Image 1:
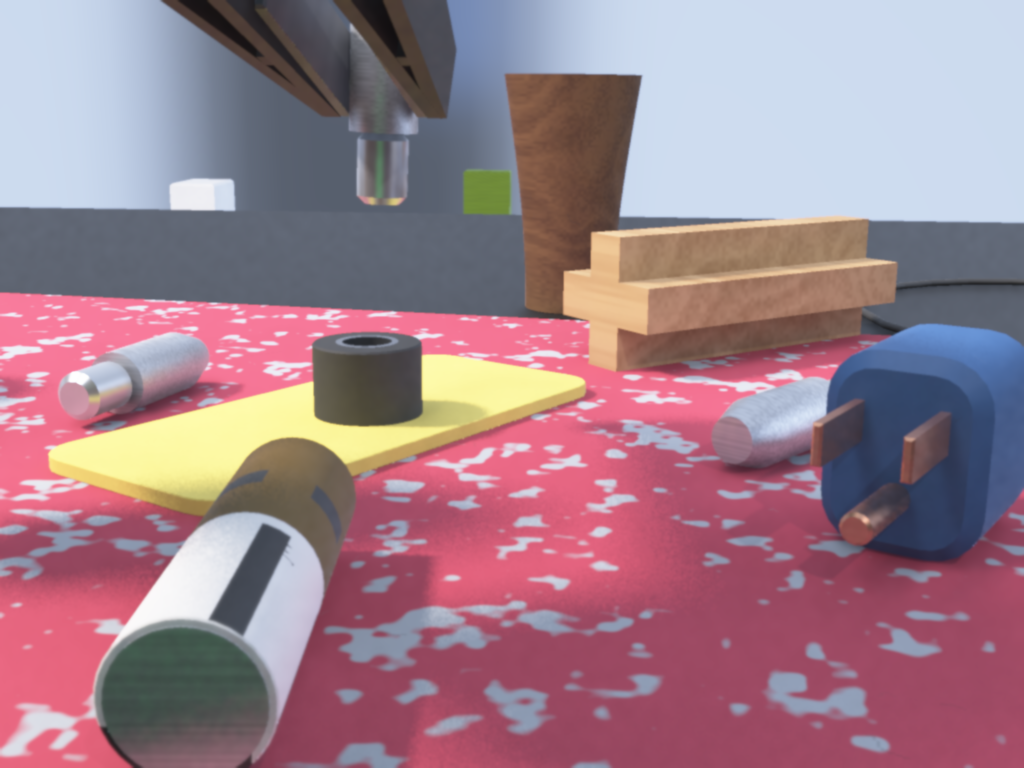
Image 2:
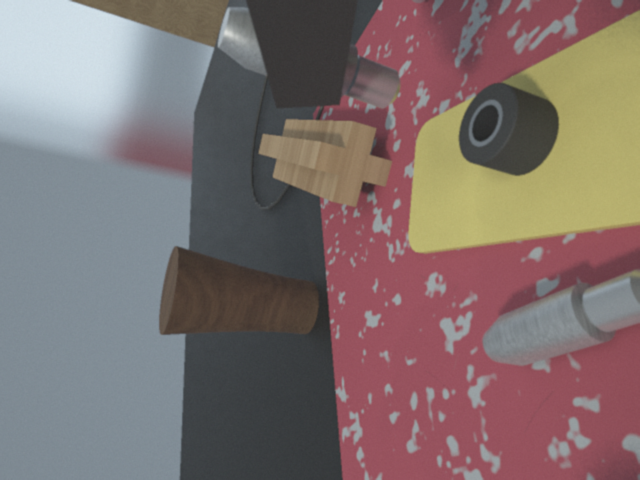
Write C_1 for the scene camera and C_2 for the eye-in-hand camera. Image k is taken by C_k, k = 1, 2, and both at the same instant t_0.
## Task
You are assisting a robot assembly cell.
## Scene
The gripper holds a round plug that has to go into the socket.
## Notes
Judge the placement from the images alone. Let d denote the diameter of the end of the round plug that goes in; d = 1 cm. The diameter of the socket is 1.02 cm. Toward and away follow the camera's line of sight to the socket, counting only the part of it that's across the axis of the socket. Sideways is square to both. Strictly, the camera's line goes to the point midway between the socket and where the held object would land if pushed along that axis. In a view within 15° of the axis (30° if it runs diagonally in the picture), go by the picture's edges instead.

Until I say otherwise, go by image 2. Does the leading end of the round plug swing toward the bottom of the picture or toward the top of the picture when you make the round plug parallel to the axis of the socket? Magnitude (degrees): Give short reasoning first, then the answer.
Leading end at [393, 90]
30 mm back along its center line: [284, 50]
If it were straight, that would be at [284, 54]
The difference has a component of 3.8 px toward the top of the picture
At about 4.53 px/mm, that's 3.8 / 4.53 = 0.8 mm
Its back end leans asin(0.8 / 30) = 2° that way, so its leading end points toward the bottom of the picture
=> Up, 2°

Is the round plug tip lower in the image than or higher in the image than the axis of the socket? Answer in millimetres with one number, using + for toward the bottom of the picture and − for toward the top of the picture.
-0.3

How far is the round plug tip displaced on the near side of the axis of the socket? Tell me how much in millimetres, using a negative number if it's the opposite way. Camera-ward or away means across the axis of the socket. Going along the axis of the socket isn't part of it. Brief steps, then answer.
Image 2: leading end at [393, 90], socket at [485, 123]
Image 1: leading end at [381, 203], socket at [367, 341]
Let g be the gap along the axis, d the offset away from image 2's camera, and s the offset downward in image 2
s ≈ -0.3 mm
In image 2 it looks 24.4 mm out along the axis: 0.8 g + 0.61 d = 24.4
In image 1 it looks 3.5 mm across the axis (right is positive): 0.96 d - 0.29 s = 3.5
Solving: g = 27.8 mm, d = 3.6 mm
=> -3.6

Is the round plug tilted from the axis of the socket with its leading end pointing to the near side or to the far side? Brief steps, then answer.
Leading end at [393, 90]
30 mm back along its center line: [284, 50]
If it were straight, that would be at [284, 54]
The difference has a component of 1.1 px to the far side
At about 1.1 px/mm, that's 1.1 / 1.1 = 1.0 mm
Its back end leans asin(1.0 / 30) = 2° that way, so its leading end points to the near side
=> Near side
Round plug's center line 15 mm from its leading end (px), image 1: [383, 126]
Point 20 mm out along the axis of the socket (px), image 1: [365, 243]
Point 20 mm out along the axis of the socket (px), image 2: [424, 103]
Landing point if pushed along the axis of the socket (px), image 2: [478, 119]
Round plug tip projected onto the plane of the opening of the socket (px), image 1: [384, 340]

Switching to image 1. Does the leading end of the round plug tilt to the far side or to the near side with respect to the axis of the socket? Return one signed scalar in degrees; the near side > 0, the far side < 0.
-1

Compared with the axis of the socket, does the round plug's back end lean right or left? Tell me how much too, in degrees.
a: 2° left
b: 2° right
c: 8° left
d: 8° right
b

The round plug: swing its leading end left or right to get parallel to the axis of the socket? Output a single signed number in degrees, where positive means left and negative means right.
-2
